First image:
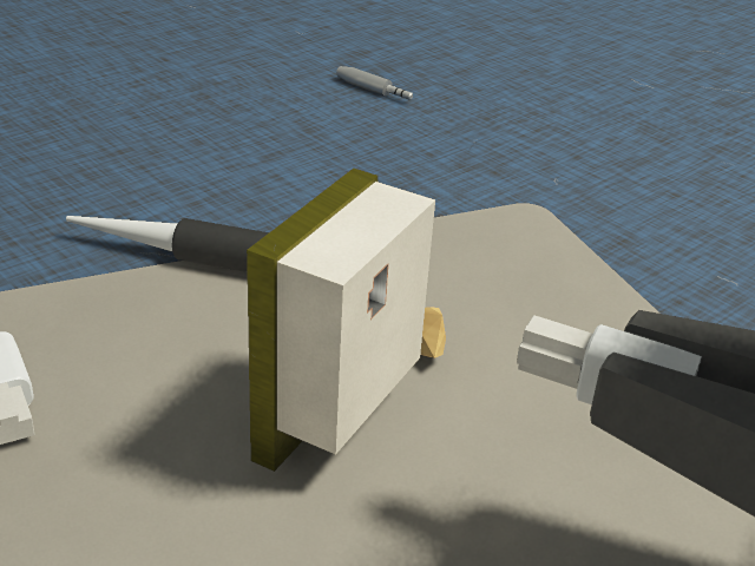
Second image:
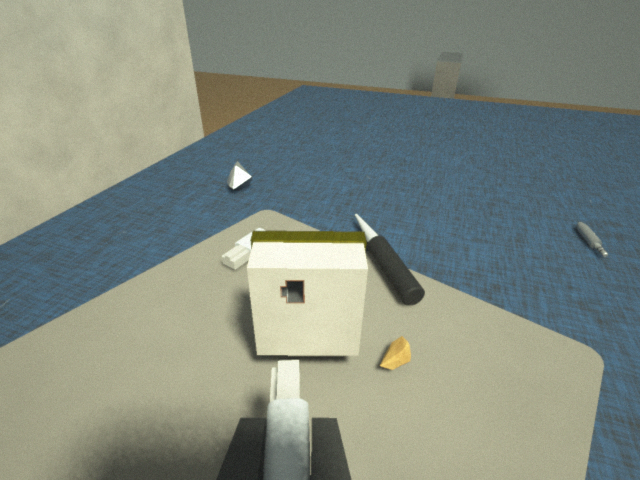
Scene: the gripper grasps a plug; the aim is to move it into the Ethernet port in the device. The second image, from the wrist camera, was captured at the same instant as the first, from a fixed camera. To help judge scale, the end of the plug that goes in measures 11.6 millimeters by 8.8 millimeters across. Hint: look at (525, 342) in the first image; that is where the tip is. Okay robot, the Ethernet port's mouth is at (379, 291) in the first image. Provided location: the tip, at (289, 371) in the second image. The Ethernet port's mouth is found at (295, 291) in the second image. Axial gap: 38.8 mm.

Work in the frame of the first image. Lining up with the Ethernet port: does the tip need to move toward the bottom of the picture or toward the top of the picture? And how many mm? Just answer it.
down, 0.2 mm
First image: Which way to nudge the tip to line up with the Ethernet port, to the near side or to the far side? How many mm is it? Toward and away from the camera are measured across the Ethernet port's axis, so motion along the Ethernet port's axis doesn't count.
far side, 0.1 mm
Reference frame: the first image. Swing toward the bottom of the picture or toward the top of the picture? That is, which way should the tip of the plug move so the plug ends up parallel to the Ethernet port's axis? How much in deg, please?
up, 2°
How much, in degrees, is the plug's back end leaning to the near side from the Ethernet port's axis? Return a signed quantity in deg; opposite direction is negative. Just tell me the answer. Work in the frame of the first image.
-3
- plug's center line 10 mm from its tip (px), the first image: (566, 355)
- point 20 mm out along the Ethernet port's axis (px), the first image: (452, 317)
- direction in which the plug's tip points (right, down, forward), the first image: [-0.90, -0.29, 0.33]
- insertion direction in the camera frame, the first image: [-0.88, -0.31, 0.37]
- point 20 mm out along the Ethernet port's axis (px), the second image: (292, 328)
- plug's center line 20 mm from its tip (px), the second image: (288, 431)
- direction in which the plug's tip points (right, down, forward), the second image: [-0.06, -0.56, 0.83]
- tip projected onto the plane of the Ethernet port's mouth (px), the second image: (295, 291)
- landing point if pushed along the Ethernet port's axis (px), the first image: (379, 290)
